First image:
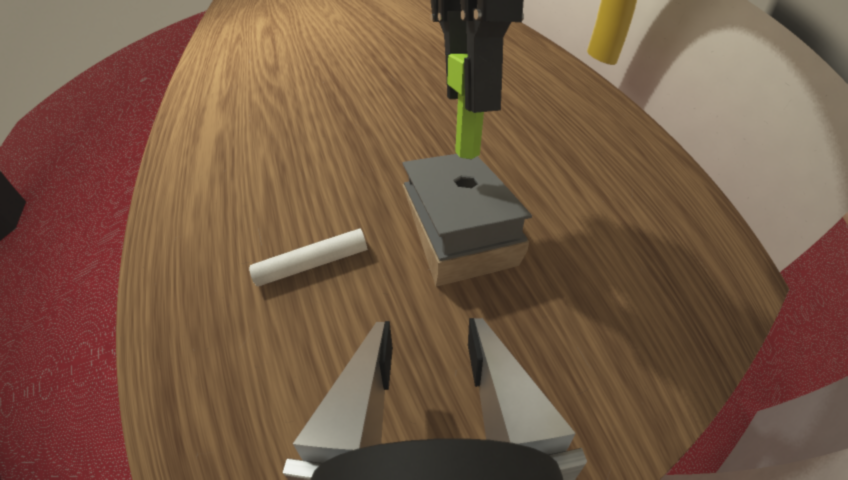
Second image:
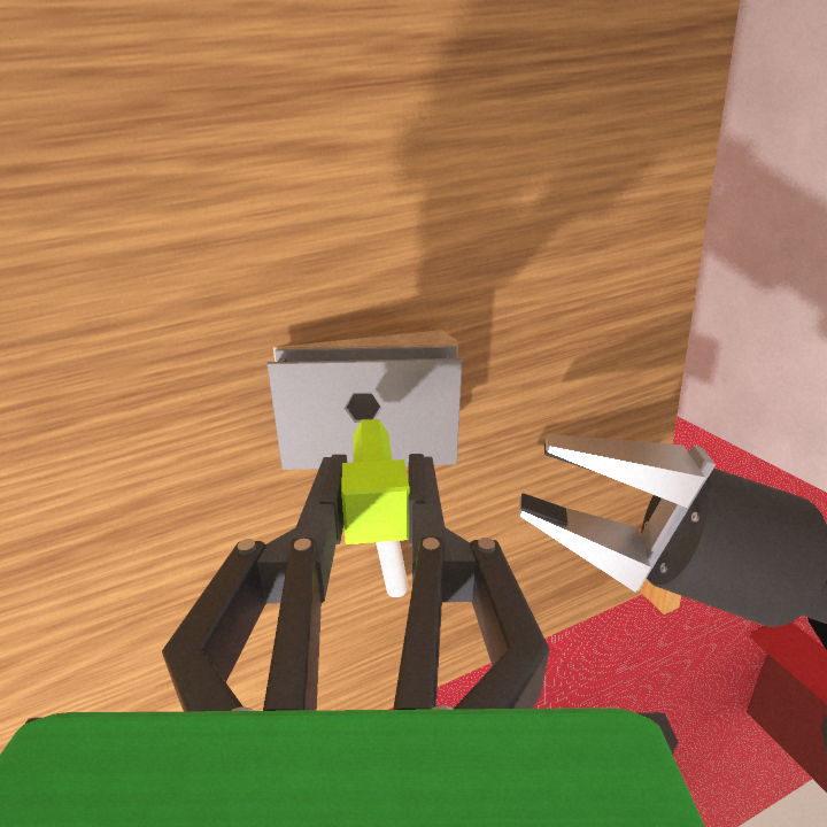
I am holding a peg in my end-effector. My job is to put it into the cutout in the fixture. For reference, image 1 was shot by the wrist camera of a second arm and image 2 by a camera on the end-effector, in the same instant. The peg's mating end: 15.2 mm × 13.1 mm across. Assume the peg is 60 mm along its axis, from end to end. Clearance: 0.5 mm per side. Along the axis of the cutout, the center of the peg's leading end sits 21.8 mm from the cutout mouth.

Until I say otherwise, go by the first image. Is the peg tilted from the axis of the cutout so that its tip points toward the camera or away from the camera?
Away
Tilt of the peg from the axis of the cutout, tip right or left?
Left
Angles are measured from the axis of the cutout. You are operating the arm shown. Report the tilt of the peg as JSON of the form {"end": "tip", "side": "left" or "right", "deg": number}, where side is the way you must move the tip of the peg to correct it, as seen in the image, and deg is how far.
{"end": "tip", "side": "right", "deg": 2}
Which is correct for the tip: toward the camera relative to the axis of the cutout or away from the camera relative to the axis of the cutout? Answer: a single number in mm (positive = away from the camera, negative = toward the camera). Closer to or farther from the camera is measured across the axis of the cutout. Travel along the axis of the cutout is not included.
-4.3
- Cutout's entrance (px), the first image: [466, 181]
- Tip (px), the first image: [467, 154]
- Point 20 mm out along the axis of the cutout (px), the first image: [467, 154]
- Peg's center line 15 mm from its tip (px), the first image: [469, 132]
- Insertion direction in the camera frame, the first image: [0.03, 0.76, 0.65]
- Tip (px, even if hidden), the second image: [370, 432]
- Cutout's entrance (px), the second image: [363, 407]
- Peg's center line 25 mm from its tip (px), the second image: [372, 461]
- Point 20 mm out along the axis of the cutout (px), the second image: [361, 427]
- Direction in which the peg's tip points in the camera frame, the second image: [-0.11, -0.42, 0.90]
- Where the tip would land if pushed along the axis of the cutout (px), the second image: [371, 410]
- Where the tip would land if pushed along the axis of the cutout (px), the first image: [466, 184]
